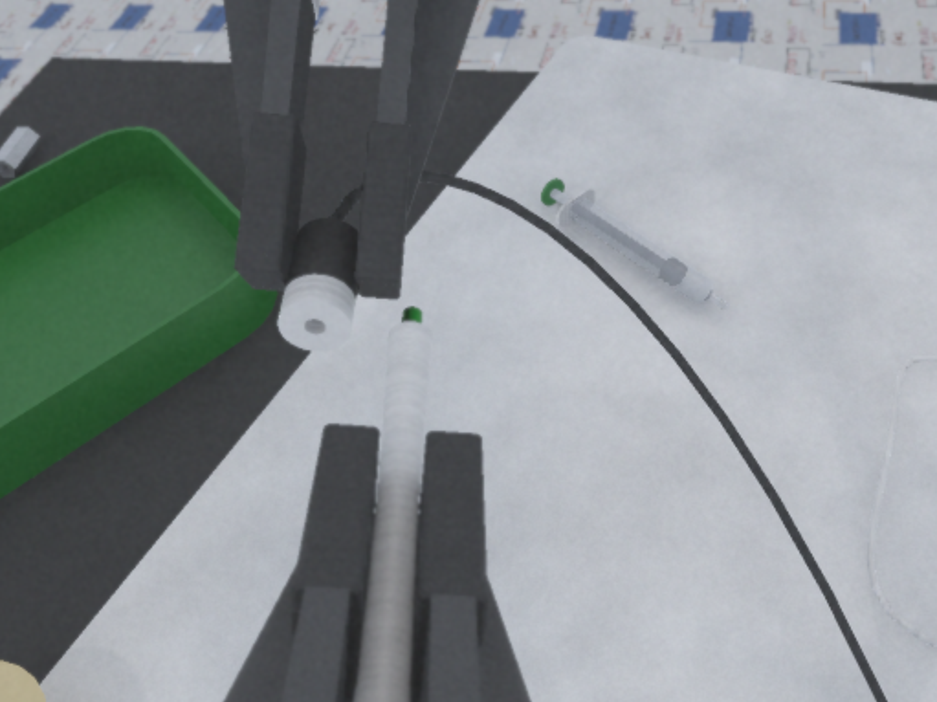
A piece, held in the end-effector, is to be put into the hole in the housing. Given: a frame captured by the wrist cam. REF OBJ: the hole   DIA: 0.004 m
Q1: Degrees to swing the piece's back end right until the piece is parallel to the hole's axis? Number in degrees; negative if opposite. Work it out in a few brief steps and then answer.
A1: Tip at (412, 313)
50 mm back along its center line: (392, 567)
If it were straight, that would be at (392, 569)
The difference has a component of 0.5 px left
At about 7.09 px/mm, that's 0.5 / 7.09 = 0.1 mm
Its back end leans asin(0.1 / 50) = 0° that way
Final answer: 0
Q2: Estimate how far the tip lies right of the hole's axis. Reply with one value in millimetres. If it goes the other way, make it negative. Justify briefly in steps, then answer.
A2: Tip at (412, 313), hole at (314, 326)
Gap along the axis ≈ 1.4 mm
Pushed straight in, it lands at (413, 307)
Its miss has a component of 94.8 px right
Scale that way ≈ 5.47 px/mm
Offset = 94.8 / 5.47 = 17.3 mm
Final answer: 17.3
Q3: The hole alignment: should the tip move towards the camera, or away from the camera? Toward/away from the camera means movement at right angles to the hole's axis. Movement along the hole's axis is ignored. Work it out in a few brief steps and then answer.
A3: Tip at (412, 313), hole at (314, 326)
Gap along the axis ≈ 1.4 mm
Pushed straight in, it lands at (413, 307)
Its miss has a component of 30.9 px towards the camera
Scale that way ≈ 3.75 px/mm
Offset = 30.9 / 3.75 = 8.2 mm
Final answer: Away
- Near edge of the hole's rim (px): (315, 319)
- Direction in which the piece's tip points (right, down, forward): [0.02, -0.65, 0.76]
